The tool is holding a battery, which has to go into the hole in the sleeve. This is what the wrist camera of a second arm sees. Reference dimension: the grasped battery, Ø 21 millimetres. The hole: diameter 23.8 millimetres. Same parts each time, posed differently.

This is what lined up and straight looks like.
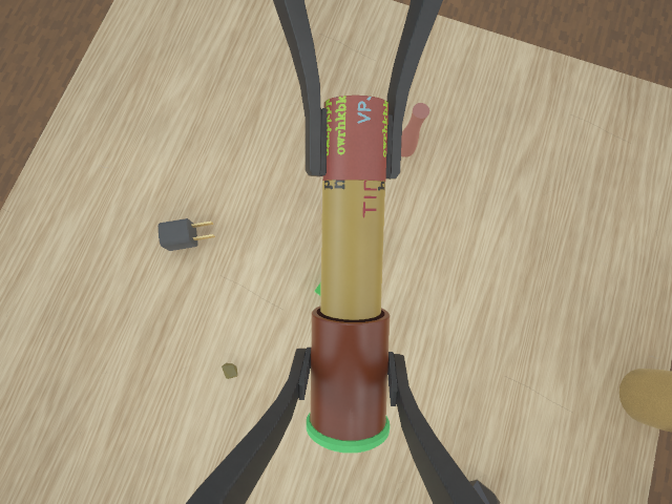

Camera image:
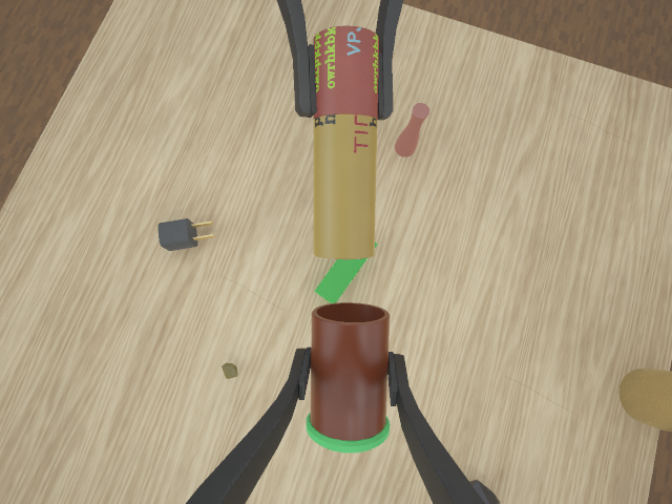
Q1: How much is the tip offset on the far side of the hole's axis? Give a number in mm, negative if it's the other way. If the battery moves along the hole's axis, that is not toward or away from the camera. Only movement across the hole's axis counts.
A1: 0.7

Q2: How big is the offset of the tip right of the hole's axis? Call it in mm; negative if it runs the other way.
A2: -2.8
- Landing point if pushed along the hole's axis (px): (342, 311)

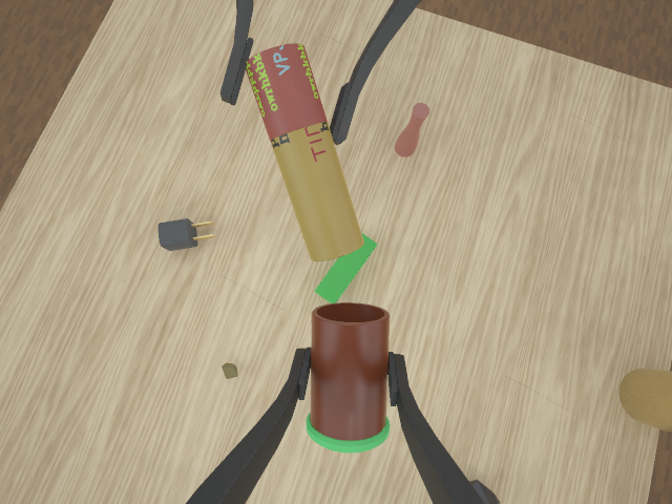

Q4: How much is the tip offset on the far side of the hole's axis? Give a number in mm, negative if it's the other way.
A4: 11.9

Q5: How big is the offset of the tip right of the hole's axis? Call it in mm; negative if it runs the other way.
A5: -5.2
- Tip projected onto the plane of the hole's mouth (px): (336, 303)

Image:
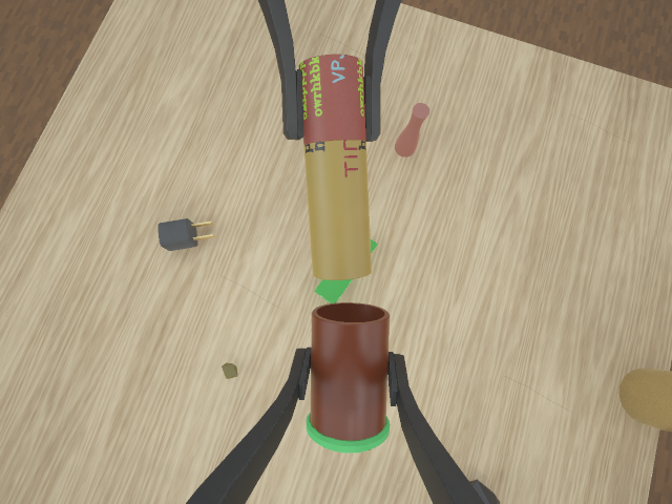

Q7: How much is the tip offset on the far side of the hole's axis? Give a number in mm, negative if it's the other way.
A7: 3.9

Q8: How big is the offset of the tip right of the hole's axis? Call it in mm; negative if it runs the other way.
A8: -3.3
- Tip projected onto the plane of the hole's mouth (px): (341, 308)

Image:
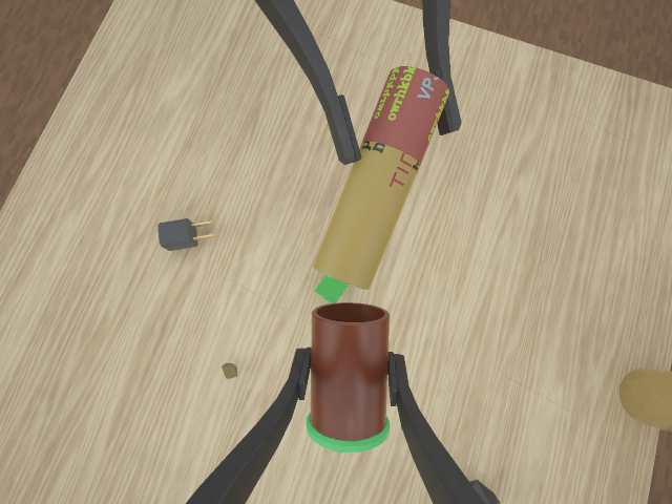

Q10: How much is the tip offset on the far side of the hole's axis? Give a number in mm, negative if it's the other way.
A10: -1.9

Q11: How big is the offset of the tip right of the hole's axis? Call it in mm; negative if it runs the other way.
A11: -3.7
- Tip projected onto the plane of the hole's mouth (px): (339, 313)

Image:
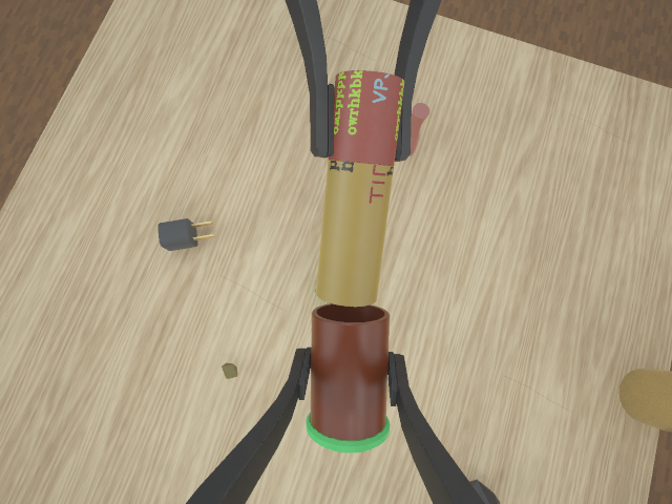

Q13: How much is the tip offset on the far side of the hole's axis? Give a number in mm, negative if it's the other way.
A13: -1.8

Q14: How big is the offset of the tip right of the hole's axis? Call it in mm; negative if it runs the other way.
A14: -1.6
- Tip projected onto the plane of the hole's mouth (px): (345, 313)

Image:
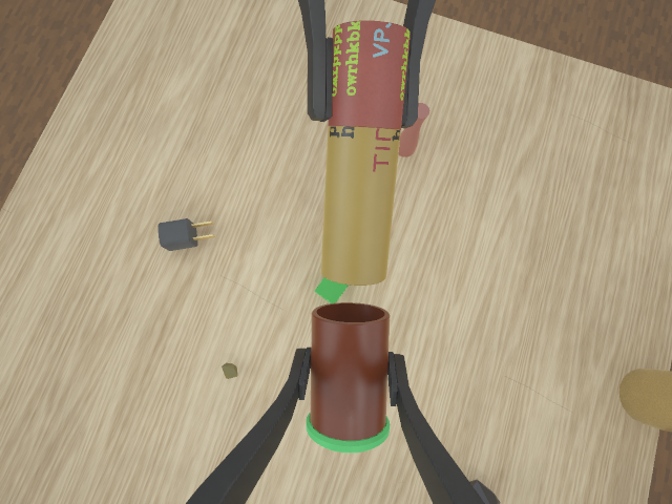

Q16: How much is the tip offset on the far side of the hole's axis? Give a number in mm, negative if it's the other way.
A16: -9.3

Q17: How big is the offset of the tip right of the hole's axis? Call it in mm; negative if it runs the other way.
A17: 0.6
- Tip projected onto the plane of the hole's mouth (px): (352, 320)
